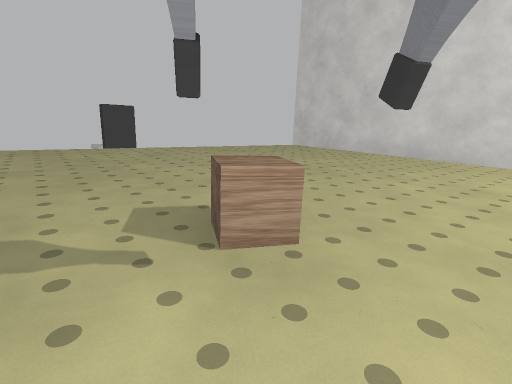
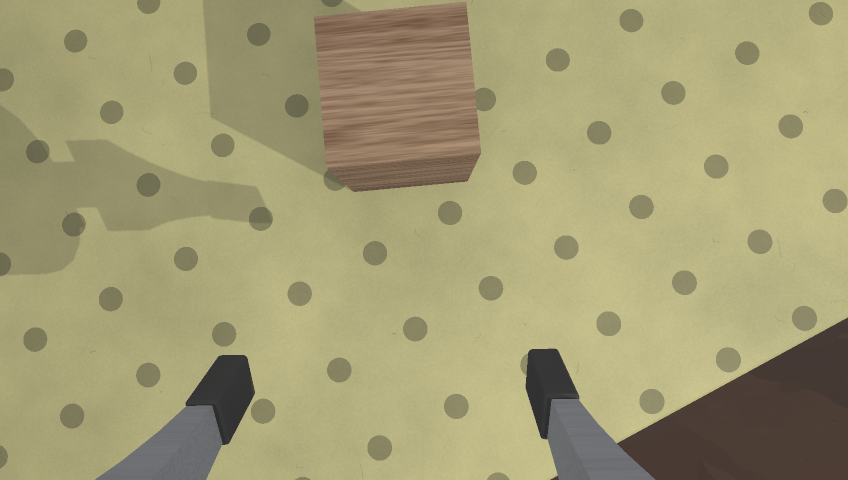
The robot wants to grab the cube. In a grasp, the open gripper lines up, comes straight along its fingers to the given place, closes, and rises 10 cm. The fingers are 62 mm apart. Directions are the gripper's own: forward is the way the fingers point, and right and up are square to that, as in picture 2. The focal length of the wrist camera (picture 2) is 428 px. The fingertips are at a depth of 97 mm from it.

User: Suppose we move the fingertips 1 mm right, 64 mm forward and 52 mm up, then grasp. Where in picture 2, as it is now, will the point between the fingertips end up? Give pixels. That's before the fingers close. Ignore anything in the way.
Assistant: (397, 106)

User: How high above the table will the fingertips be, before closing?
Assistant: 41 mm

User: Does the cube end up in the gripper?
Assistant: Yes
